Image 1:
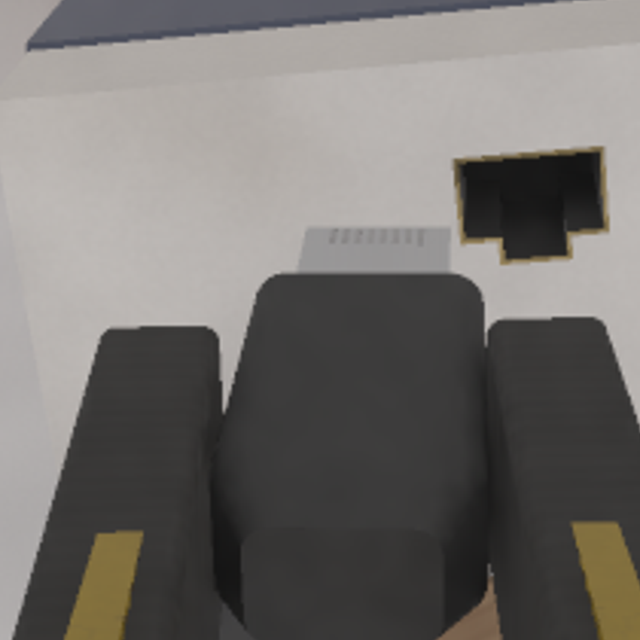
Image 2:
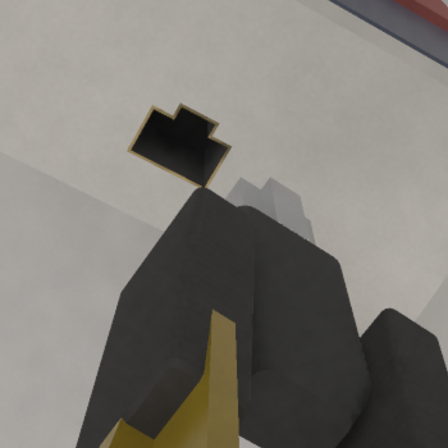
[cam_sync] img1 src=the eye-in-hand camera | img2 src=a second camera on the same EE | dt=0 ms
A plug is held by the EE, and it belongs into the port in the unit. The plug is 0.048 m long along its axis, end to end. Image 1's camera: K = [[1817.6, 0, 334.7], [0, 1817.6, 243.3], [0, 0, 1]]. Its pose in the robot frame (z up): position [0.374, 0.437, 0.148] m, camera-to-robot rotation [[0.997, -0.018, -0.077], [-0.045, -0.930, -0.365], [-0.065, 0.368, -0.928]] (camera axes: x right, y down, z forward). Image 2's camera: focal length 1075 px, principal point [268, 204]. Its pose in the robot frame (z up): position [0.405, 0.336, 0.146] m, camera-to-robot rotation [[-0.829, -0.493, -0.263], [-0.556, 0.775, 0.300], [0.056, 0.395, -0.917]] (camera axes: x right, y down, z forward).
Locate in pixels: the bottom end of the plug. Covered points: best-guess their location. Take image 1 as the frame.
[379, 264]
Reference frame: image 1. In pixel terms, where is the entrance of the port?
[531, 195]
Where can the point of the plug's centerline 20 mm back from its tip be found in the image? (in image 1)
[367, 370]
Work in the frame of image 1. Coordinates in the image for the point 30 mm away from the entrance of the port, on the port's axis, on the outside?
[546, 341]
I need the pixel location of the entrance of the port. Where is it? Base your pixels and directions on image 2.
[179, 148]
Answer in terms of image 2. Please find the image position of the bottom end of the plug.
[262, 216]
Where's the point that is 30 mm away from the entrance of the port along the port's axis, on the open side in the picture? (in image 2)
[174, 236]
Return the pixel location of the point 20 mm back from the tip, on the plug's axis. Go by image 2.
[270, 284]
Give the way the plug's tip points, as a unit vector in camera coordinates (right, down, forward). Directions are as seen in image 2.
[-0.06, -0.39, 0.92]
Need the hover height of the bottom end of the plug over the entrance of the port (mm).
11.5
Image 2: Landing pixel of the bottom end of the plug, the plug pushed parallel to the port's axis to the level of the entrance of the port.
[258, 185]
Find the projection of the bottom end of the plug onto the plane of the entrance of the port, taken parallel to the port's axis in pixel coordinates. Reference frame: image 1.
[384, 214]
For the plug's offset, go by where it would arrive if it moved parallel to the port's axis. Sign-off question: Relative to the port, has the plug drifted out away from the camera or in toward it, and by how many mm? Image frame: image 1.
Out away from the camera, 1.8 mm
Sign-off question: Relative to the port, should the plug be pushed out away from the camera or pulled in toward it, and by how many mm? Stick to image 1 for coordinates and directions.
In toward the camera, 1.8 mm
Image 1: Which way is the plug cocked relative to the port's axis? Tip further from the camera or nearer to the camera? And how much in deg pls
0°
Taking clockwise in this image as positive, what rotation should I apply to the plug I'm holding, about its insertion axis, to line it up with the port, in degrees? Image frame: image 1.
-5°
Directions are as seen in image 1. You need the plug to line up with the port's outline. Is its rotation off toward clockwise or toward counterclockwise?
It's off toward clockwise.
